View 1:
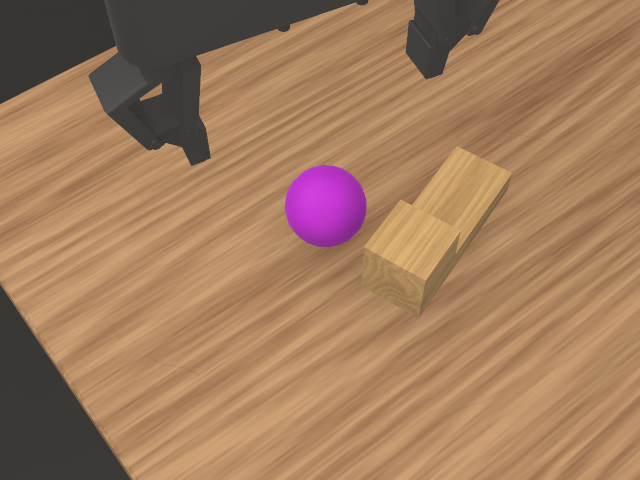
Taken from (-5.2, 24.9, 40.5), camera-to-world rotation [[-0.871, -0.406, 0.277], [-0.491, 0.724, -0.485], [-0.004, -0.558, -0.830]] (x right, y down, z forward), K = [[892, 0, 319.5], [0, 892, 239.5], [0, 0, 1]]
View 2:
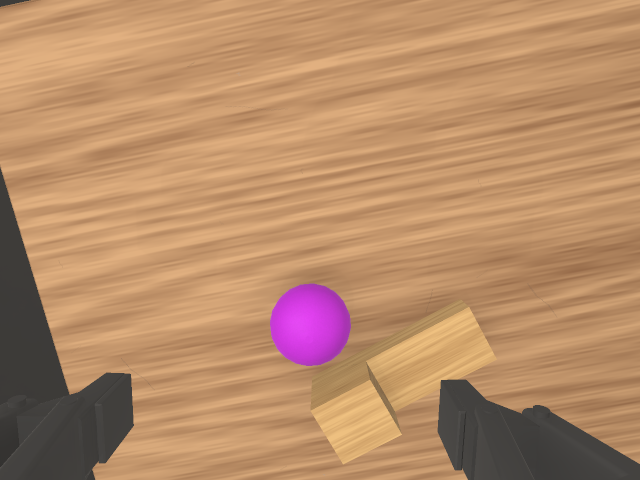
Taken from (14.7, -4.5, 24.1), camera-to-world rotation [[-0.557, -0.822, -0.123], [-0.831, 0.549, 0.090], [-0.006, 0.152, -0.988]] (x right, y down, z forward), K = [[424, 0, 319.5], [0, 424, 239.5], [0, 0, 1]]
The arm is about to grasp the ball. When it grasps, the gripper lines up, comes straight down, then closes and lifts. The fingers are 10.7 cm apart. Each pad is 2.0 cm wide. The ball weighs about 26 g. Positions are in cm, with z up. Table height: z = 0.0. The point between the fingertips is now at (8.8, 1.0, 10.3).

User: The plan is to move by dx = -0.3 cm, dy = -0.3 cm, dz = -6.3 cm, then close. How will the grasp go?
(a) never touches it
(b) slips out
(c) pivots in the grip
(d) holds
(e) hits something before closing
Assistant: b

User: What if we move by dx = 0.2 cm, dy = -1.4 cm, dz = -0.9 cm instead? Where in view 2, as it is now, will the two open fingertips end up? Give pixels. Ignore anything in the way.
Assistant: (170, 363) and (461, 369)

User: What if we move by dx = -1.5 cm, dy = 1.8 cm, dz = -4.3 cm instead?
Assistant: (163, 394) and (396, 399)

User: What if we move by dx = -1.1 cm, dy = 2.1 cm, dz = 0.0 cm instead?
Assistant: (105, 455) and (404, 460)

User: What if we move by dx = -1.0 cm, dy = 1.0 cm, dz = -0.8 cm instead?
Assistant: (138, 424) and (425, 429)
